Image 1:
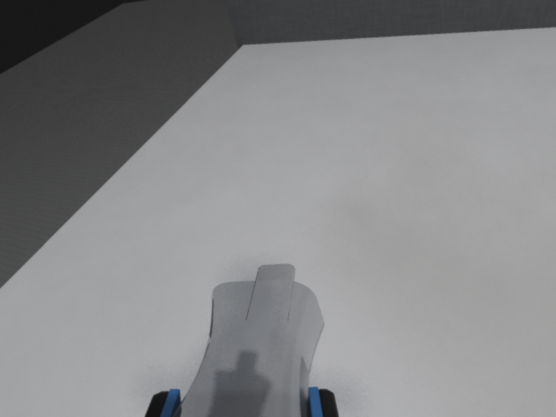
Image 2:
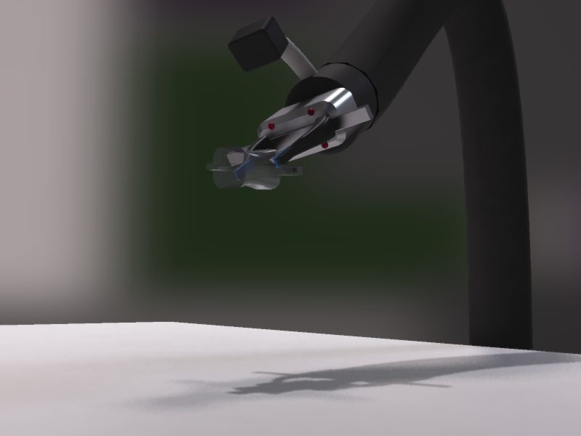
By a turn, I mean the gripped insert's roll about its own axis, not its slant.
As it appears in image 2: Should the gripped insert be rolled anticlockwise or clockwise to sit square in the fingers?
Anticlockwise
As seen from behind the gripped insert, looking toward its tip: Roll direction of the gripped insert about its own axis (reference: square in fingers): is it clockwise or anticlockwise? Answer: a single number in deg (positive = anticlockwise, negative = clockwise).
15
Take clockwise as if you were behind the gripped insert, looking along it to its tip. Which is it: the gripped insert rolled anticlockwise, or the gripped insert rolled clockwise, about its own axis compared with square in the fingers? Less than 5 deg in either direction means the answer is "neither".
Anticlockwise
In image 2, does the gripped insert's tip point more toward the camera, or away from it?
Toward
